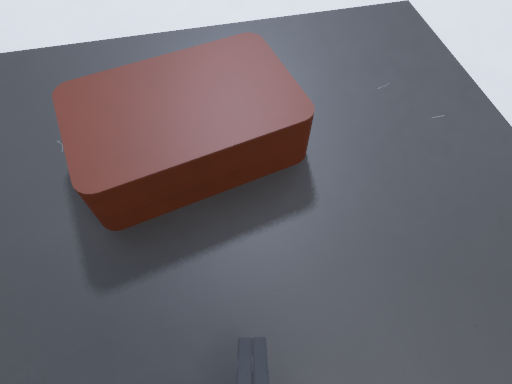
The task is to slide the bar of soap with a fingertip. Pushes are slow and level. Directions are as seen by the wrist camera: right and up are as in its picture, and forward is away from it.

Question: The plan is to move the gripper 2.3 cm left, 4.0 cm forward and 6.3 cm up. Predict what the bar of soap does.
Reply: It slides along with almost no turn.

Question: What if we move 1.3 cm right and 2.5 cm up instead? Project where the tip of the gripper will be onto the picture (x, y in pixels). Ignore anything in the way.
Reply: (298, 271)
